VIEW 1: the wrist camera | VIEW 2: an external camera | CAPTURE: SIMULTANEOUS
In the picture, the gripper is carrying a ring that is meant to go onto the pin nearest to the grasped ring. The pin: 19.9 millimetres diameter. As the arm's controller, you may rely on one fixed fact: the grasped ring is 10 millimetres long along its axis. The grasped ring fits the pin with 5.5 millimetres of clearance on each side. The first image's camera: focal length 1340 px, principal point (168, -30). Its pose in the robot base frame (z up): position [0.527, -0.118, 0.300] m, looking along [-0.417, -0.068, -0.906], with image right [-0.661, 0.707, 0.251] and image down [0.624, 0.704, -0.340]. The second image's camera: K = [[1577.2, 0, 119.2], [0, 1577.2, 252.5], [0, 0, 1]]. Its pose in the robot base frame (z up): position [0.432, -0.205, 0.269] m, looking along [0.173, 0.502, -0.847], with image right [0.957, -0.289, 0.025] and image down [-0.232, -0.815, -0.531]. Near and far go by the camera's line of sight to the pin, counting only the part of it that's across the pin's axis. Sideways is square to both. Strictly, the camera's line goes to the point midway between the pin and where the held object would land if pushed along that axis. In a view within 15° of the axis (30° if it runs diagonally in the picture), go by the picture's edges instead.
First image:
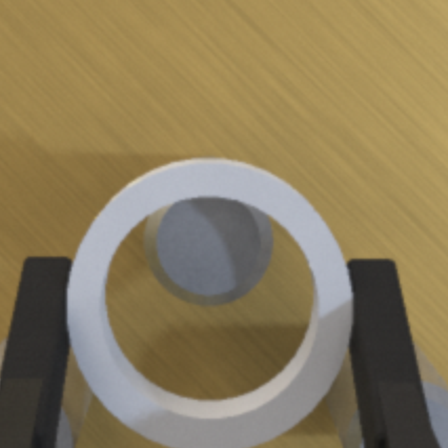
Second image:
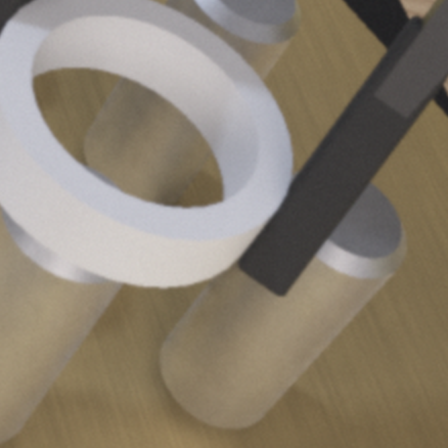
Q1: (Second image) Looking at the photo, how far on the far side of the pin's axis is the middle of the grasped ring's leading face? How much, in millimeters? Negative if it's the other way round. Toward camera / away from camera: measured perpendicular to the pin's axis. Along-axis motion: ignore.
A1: +7.1
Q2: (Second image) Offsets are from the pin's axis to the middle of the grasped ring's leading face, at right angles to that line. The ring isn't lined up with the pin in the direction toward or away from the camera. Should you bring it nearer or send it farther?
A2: Nearer
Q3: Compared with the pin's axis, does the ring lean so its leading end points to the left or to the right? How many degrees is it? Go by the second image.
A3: 0 degrees
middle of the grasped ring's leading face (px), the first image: (209, 294)
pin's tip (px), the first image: (208, 242)
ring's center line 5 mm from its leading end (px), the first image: (209, 300)
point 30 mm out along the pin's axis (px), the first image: (208, 273)
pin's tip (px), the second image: (79, 210)
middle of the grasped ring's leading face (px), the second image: (116, 158)
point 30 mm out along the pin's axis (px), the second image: (179, 52)
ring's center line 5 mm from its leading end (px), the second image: (131, 133)
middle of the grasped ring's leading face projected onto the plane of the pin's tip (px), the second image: (102, 179)
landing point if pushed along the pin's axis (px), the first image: (208, 289)
